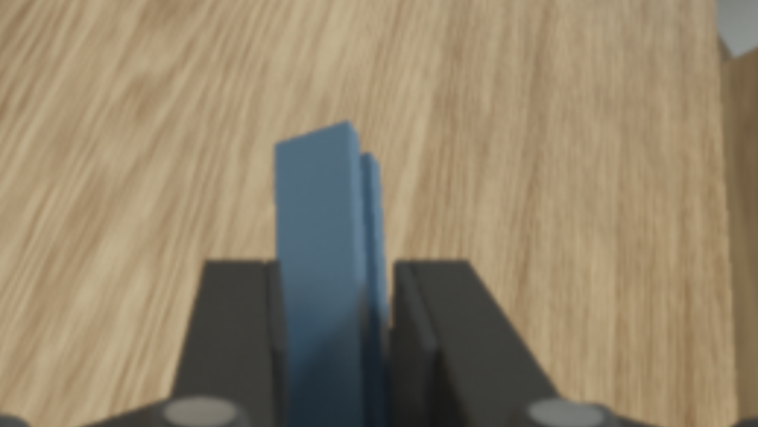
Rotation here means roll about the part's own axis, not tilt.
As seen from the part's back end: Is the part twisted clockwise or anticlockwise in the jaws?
anticlockwise
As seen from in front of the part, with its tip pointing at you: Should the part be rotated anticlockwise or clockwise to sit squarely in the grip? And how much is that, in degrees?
27 degrees anticlockwise
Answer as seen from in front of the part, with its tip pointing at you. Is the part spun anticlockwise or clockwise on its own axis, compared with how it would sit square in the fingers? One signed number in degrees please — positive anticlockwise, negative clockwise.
-27
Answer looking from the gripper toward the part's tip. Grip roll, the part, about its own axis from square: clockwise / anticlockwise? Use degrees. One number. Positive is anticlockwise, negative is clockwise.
27
